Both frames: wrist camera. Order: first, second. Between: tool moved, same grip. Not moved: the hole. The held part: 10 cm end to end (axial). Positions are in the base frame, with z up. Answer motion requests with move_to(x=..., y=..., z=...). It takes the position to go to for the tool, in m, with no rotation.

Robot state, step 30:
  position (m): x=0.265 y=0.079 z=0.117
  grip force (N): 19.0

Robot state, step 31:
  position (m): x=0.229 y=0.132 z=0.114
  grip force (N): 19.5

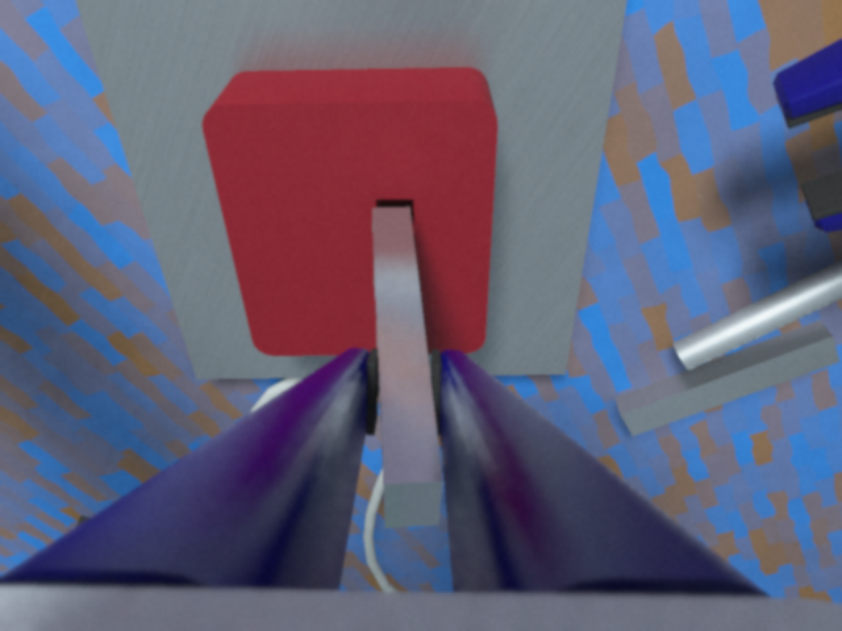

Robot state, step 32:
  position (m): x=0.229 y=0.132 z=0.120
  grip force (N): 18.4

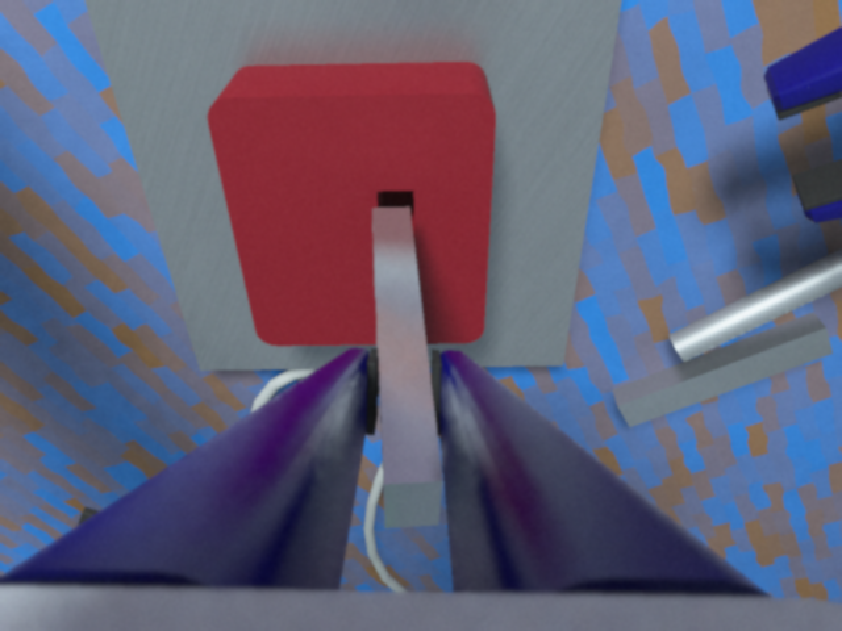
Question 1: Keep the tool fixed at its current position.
move_to(x=0.229, y=0.132, z=0.120)
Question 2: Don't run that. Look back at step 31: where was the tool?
x=0.229 y=0.132 z=0.114
